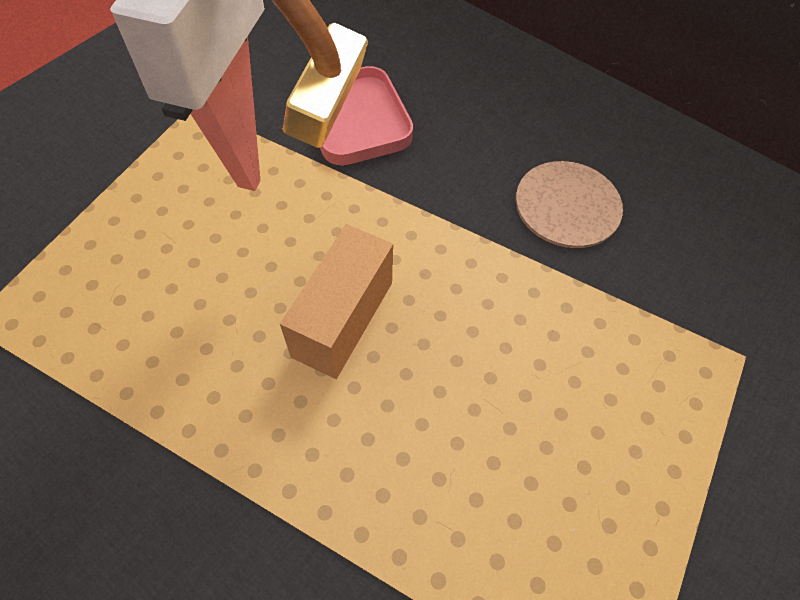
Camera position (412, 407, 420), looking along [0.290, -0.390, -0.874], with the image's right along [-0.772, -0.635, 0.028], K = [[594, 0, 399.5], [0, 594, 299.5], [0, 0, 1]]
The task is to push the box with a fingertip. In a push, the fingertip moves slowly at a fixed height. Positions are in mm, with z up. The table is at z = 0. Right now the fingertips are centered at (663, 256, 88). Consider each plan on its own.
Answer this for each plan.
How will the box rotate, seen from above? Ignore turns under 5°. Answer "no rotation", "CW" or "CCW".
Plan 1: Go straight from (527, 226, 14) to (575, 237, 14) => CCW
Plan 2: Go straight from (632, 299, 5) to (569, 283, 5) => CCW
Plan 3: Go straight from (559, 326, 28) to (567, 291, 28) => no rotation
